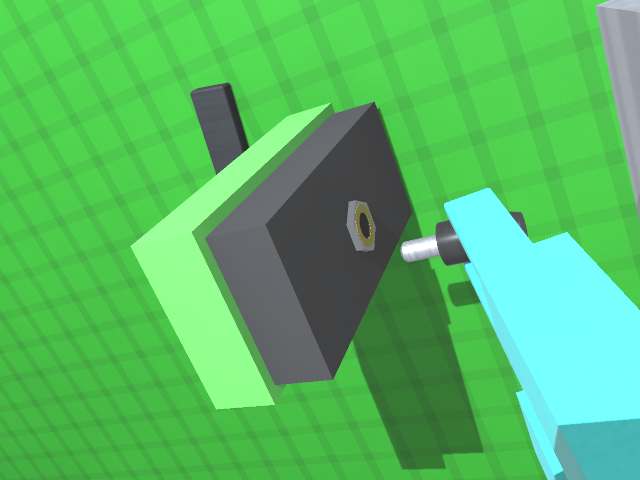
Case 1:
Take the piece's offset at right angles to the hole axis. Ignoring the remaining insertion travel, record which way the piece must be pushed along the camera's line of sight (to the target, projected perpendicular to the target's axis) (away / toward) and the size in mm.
Toward, 19.2 mm
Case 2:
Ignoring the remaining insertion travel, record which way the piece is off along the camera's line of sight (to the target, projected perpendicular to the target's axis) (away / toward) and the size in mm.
Away, 19.2 mm
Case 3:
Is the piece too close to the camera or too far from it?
Too far
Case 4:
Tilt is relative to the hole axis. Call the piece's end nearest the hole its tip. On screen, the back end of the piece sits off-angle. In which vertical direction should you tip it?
Down
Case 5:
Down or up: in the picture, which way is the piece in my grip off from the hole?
down
